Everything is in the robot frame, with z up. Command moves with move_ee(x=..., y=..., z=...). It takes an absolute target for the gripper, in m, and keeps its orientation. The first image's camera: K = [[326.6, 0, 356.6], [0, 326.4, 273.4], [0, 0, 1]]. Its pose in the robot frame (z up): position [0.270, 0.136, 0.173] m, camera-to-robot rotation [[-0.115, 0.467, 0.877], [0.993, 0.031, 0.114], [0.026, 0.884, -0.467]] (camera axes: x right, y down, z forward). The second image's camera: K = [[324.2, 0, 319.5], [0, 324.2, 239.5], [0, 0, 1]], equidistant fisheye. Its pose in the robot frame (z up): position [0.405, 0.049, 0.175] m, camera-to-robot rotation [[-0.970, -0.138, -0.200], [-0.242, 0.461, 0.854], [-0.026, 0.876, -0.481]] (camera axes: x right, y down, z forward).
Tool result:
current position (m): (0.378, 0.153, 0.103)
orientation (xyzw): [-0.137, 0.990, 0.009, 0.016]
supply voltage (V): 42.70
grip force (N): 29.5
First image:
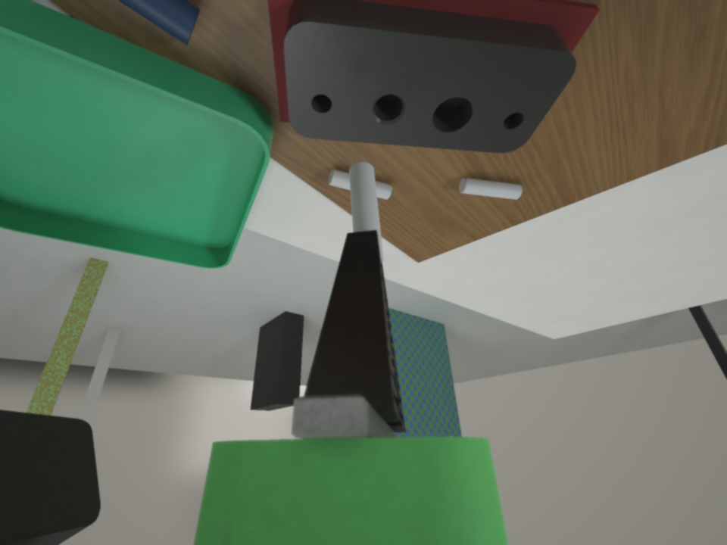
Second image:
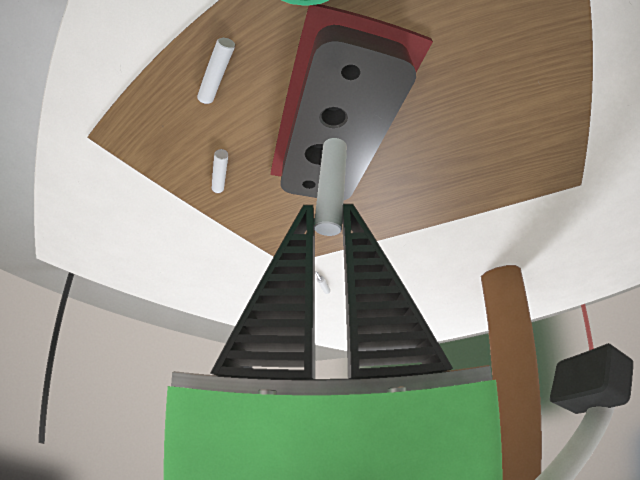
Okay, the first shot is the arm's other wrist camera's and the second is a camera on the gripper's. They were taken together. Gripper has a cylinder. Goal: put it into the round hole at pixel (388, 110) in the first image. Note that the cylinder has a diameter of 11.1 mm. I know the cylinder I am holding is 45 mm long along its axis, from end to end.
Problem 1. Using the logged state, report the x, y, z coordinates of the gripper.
(0.378, 0.153, 0.103)
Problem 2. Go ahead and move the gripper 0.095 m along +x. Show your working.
Now at (0.378, 0.153, 0.103)
Move by (0.095, 0.000, 0.000)
x: 0.378 + 0.095 = 0.473
y: 0.153 + 0.000 = 0.153
z: 0.103 + 0.000 = 0.103
So: move_ee(x=0.473, y=0.153, z=0.103)
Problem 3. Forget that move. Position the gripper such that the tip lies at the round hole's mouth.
move_ee(x=0.375, y=0.167, z=0.065)
